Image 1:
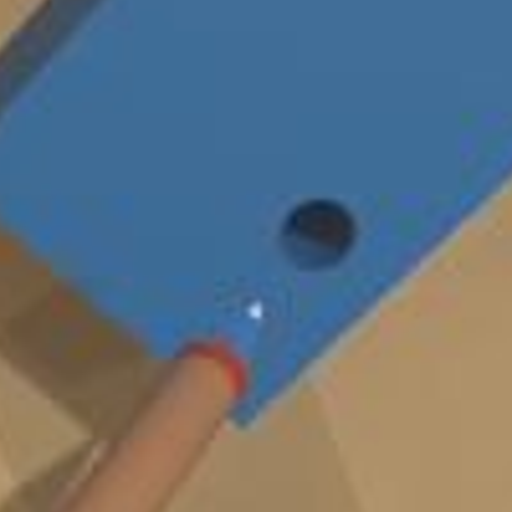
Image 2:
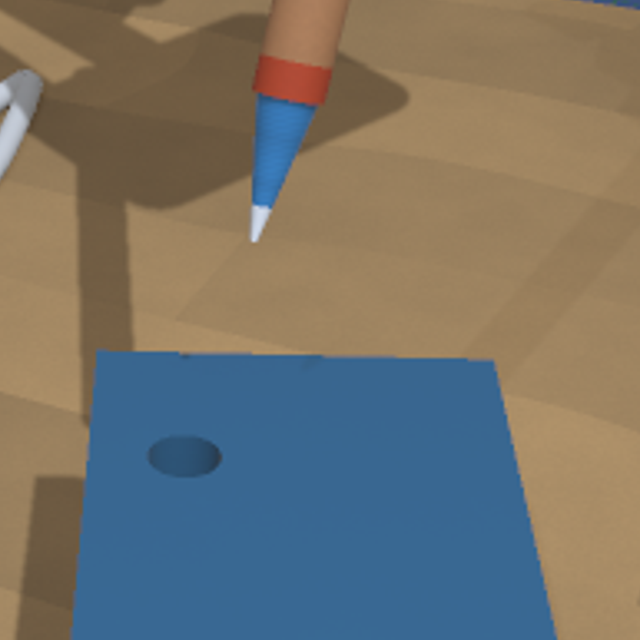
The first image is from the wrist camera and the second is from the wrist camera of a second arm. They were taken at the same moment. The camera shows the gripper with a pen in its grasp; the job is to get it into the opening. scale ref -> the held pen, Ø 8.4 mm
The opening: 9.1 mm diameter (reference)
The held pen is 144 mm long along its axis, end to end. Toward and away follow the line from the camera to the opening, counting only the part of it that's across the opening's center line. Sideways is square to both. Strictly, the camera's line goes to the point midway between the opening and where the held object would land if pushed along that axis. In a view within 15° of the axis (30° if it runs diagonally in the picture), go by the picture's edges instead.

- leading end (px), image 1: (258, 307)
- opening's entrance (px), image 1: (317, 235)
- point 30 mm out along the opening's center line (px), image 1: (339, 321)
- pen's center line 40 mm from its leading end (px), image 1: (136, 477)
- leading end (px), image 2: (253, 240)
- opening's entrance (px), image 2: (184, 456)
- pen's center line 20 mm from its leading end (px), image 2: (294, 68)
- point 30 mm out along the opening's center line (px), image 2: (192, 239)
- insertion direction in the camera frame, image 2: [0.04, 0.81, 0.59]
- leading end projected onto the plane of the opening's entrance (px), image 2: (242, 433)
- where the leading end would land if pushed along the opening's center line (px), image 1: (245, 230)

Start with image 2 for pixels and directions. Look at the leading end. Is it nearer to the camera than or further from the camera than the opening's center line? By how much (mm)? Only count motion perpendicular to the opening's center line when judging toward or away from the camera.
further, 5 mm

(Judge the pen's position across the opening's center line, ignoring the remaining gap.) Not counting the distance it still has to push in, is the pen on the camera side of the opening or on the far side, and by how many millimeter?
On the far side, 5 mm.

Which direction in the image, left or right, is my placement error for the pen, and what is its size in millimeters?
Right, 7 mm

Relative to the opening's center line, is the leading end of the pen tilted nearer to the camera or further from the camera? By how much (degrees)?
nearer, 19°

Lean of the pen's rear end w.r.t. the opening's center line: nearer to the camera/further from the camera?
further

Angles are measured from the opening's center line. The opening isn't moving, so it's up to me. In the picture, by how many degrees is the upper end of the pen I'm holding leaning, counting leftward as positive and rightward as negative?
-10°

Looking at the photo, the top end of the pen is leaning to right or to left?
right
